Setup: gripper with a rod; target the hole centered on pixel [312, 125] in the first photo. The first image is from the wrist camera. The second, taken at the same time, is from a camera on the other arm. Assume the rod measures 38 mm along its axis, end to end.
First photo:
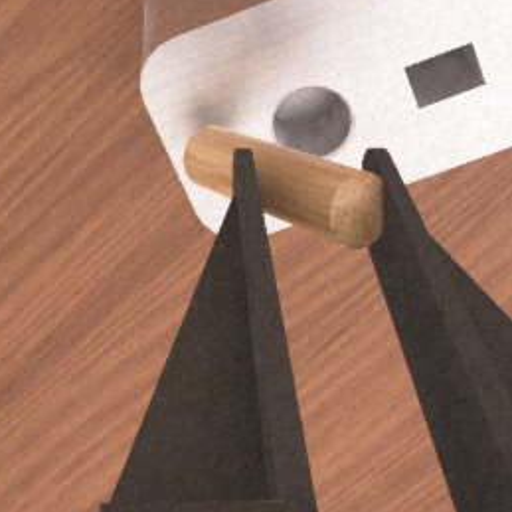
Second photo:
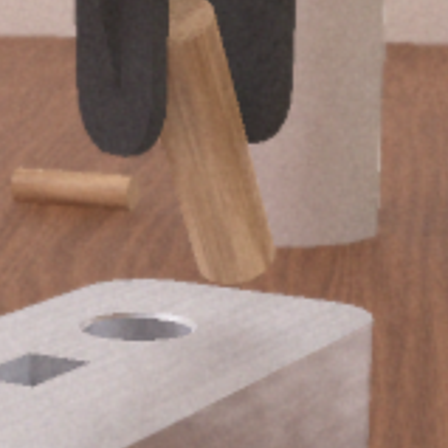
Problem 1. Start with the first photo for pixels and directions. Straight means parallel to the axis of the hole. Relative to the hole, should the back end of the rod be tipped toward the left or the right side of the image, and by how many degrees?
Toward the left side, 31.8 degrees
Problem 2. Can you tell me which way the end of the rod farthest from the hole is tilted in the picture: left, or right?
Right
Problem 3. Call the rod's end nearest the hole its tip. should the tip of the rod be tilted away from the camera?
no
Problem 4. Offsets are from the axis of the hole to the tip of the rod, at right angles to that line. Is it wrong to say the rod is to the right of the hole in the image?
Yes
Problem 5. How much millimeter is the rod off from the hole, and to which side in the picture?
18.0 mm to the left
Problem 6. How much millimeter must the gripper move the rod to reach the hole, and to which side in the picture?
18.0 mm to the right
